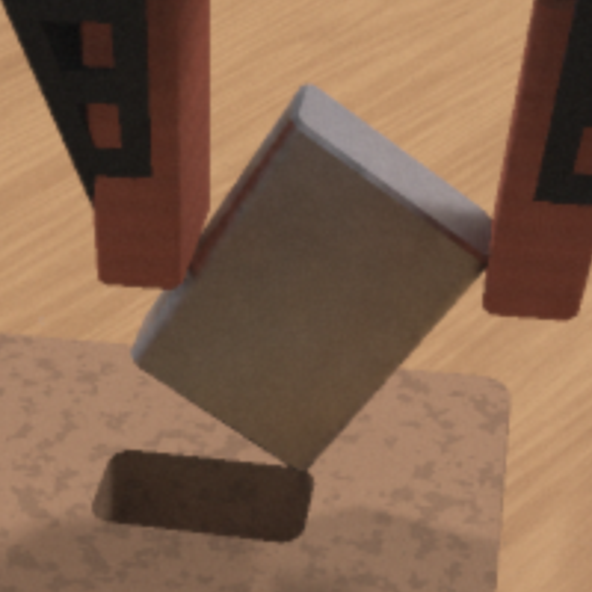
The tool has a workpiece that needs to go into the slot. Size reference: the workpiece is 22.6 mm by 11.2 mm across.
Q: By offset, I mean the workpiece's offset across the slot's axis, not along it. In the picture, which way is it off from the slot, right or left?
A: right
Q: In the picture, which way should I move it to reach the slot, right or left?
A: left
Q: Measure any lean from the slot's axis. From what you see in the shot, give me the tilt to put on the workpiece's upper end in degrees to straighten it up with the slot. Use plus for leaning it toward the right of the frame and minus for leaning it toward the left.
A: -33.0°
